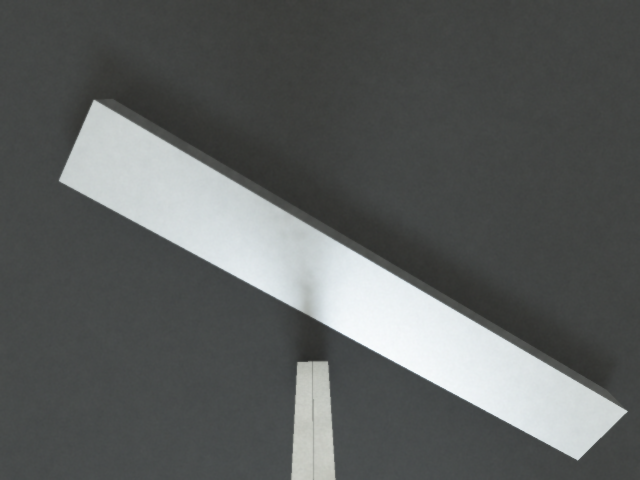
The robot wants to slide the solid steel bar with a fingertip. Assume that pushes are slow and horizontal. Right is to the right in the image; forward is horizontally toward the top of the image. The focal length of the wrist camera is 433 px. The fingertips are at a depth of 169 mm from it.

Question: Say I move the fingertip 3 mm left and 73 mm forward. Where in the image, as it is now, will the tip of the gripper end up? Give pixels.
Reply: [301, 195]

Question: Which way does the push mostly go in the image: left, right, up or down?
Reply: up

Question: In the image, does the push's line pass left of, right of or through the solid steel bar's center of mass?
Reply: Left of it

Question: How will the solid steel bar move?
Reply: It slides, and turns clockwise by about 20° (seen from above).
